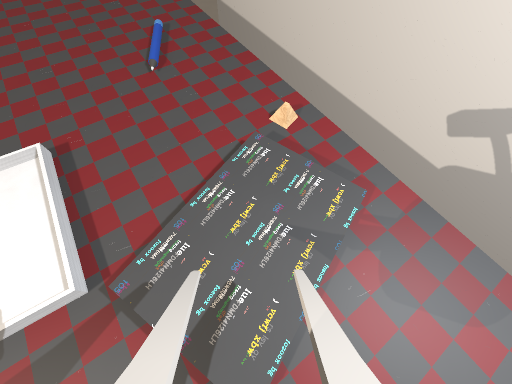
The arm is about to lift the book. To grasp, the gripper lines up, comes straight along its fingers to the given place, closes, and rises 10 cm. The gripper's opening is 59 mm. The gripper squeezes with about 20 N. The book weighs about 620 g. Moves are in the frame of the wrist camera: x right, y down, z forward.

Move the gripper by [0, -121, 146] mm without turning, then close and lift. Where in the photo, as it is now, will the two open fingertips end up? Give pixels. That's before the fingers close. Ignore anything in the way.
[228, 136] and [275, 136]

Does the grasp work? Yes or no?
No
